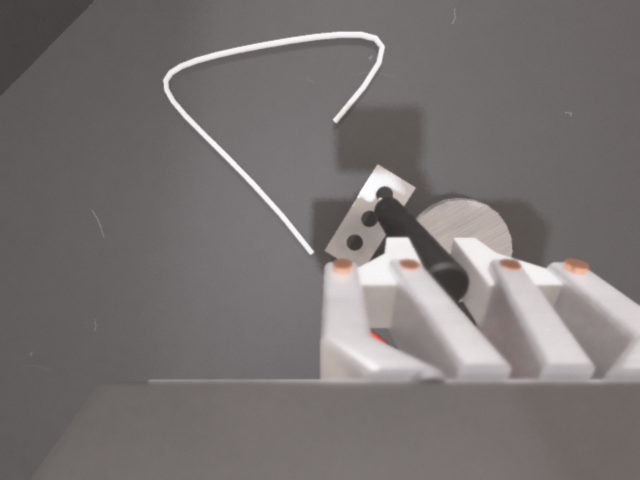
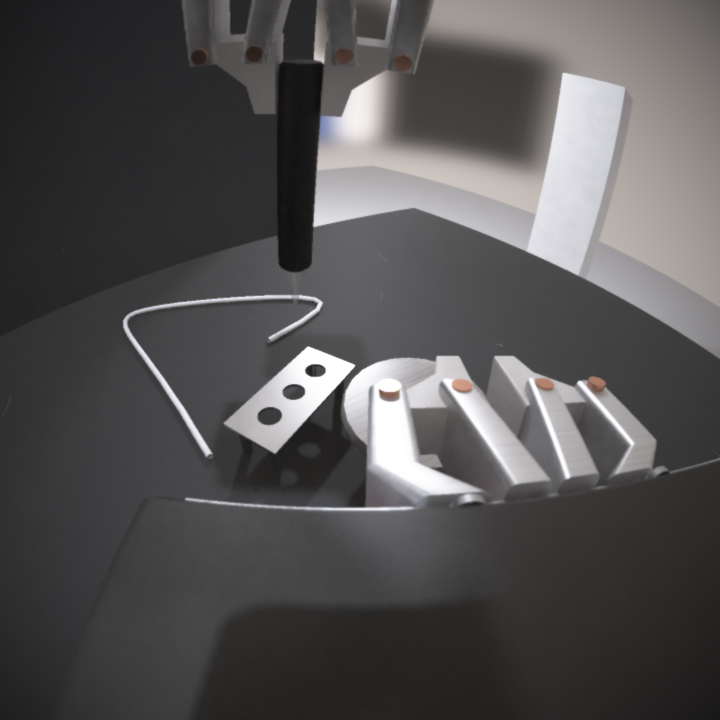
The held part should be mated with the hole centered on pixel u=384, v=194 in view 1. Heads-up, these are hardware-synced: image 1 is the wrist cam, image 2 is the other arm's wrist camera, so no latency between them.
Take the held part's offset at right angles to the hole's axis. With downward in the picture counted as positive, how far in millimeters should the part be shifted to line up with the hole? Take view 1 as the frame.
-3.6 mm
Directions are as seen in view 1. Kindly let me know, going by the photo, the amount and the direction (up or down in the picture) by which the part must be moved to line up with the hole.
Up, 3.6 mm
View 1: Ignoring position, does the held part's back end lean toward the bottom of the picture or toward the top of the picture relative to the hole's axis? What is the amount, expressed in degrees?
13.9° down
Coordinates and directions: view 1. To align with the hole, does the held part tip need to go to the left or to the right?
Right
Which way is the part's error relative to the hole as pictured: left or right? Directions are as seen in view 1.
Left
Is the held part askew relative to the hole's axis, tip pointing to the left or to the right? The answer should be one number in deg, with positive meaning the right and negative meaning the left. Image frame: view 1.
-2.7
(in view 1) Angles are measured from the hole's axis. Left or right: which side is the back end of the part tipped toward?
Right
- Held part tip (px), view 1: [380, 199]
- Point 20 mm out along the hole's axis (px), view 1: [389, 193]
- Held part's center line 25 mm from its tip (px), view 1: [389, 212]
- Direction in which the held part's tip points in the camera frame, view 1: [0.00, -0.35, 0.94]
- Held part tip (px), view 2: [295, 301]
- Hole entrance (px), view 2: [315, 370]
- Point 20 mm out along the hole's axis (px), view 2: [315, 337]
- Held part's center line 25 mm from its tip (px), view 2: [295, 254]
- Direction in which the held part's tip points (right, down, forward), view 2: [-0.11, 0.61, 0.79]
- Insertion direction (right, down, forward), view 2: [-0.06, 0.78, 0.62]
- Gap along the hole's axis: 40.6 mm
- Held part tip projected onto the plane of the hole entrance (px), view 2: [298, 374]
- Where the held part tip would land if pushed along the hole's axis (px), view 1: [371, 200]
